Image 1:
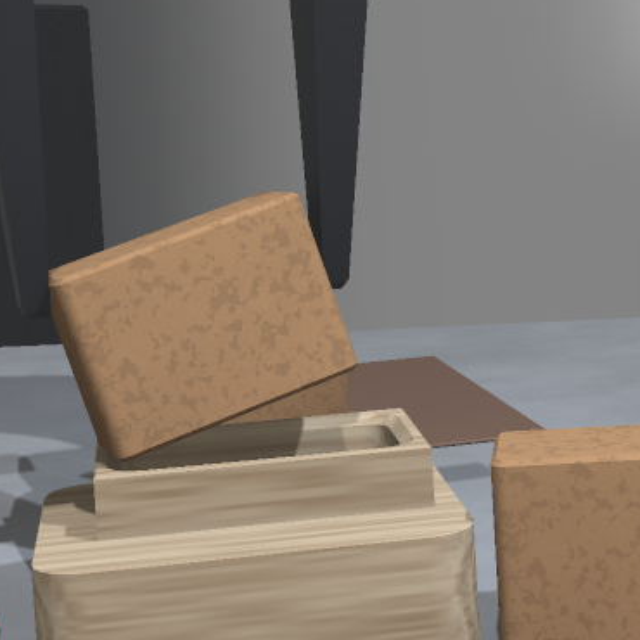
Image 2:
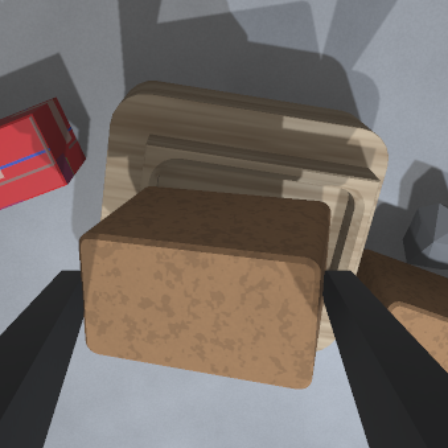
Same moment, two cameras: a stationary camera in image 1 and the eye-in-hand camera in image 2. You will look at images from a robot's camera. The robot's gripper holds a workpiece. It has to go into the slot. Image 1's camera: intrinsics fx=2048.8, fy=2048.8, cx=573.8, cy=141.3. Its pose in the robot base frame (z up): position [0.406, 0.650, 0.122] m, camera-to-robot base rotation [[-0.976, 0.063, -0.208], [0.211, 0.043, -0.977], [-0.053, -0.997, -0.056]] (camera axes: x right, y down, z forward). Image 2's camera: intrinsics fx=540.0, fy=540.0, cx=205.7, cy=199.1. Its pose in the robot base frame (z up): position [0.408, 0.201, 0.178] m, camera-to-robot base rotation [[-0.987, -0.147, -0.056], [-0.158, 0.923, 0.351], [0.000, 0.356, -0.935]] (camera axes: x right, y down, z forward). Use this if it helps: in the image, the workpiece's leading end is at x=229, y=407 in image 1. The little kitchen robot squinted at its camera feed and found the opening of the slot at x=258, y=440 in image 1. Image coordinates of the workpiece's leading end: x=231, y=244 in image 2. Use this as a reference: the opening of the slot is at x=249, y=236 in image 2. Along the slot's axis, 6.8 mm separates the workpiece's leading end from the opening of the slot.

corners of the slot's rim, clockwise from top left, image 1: x=118, y=437, x=385, y=412, x=406, y=443, x=116, y=470
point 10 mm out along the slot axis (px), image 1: x=255, y=388
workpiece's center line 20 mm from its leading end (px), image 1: x=193, y=308
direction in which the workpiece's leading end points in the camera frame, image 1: [0.32, 0.94, 0.11]
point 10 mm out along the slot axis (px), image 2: x=252, y=252
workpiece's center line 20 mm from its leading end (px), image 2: x=211, y=278
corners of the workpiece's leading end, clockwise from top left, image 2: x=145, y=188, x=327, y=204, x=319, y=302, x=148, y=279
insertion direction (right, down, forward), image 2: [0.00, -0.36, 0.93]
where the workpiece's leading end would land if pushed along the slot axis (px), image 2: x=230, y=233
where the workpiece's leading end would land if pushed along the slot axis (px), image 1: x=231, y=442
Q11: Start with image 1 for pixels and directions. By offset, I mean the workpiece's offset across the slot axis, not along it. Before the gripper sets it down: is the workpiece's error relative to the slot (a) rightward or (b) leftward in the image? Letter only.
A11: b
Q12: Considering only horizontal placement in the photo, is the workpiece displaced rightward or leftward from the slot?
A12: It's displaced leftward.
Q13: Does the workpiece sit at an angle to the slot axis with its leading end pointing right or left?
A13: right
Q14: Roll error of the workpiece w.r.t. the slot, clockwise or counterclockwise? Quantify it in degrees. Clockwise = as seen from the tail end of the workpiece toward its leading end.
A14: 9 deg counterclockwise
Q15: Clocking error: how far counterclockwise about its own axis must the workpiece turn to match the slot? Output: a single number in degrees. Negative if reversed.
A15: -9
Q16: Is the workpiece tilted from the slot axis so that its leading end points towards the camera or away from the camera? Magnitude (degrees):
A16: 0 deg
